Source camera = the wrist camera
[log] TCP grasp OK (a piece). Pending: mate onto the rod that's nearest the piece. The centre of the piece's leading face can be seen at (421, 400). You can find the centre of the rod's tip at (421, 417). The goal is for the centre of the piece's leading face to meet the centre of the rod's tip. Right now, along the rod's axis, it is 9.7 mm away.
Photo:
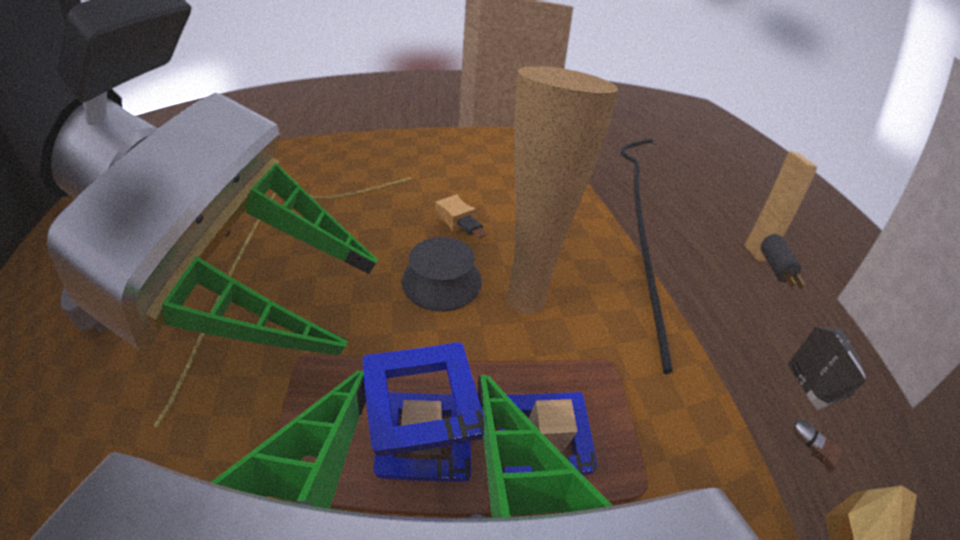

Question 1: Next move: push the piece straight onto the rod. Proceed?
Not yet. Twist the piece 13° clockwise, as seen from its top. Then guide it straight on.
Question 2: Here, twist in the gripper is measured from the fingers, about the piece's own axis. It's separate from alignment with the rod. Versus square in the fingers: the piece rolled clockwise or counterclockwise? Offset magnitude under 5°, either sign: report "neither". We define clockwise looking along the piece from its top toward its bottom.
counterclockwise
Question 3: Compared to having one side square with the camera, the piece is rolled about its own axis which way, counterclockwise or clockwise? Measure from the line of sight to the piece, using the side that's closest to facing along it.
counterclockwise
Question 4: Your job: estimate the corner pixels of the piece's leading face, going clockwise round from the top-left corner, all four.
(365, 364), (461, 350), (486, 438), (375, 457)
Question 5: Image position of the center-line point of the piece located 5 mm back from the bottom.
(420, 394)
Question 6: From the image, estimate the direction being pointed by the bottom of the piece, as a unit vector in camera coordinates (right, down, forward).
[-0.08, 0.75, 0.66]
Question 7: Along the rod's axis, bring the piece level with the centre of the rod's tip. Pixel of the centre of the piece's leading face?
(422, 411)
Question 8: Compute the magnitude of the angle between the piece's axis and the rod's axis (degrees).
1
